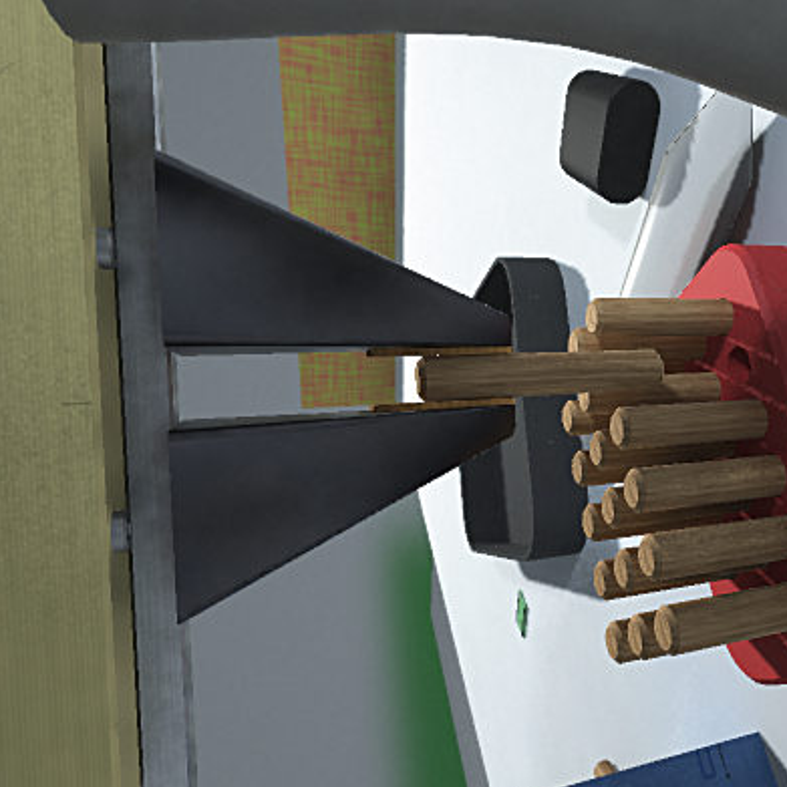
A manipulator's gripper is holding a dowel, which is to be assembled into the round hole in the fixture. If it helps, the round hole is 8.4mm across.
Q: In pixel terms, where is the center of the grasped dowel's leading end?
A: (656, 369)
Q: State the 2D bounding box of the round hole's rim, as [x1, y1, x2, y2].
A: [727, 346, 750, 386]
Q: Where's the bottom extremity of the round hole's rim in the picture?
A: (739, 386)
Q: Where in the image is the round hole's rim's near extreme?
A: (750, 365)
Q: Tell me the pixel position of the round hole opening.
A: (738, 366)
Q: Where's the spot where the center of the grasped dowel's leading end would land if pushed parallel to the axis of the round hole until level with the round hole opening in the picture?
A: (738, 366)
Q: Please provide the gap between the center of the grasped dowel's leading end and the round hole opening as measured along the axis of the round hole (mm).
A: 19.4
